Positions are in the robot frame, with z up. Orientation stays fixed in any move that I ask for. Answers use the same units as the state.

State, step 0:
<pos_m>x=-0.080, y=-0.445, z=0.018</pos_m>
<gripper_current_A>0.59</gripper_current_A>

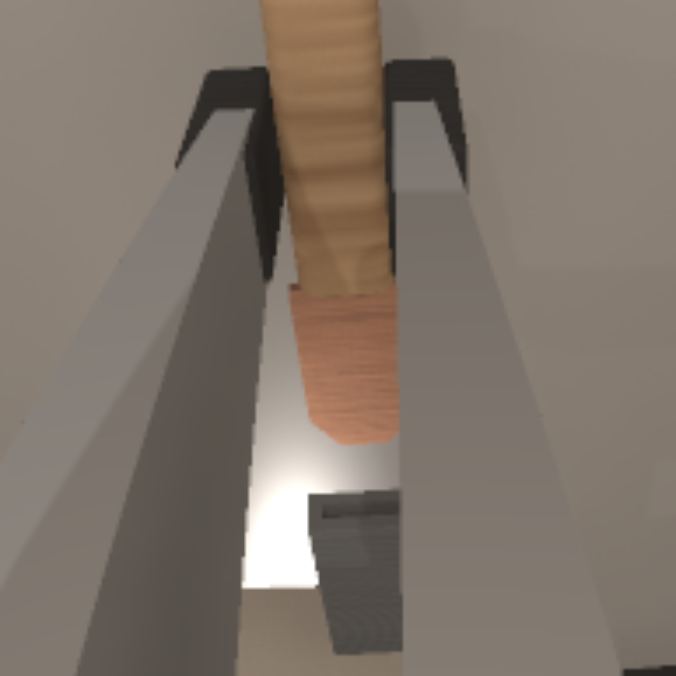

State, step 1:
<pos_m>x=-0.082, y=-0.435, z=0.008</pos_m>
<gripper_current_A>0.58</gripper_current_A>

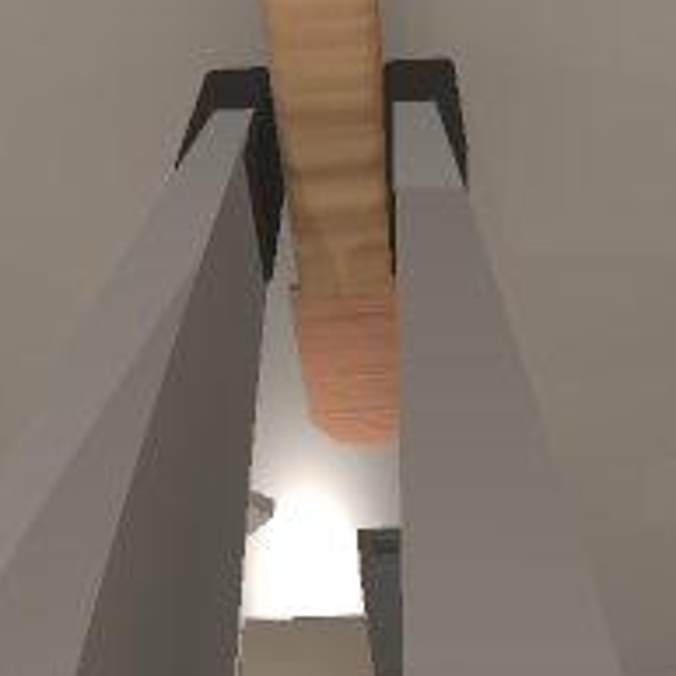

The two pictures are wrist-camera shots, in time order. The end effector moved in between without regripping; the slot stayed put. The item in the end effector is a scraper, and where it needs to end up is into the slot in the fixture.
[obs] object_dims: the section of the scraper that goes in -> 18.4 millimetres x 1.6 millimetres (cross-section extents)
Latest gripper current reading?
0.58 A
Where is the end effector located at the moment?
x=-0.082, y=-0.435, z=0.008
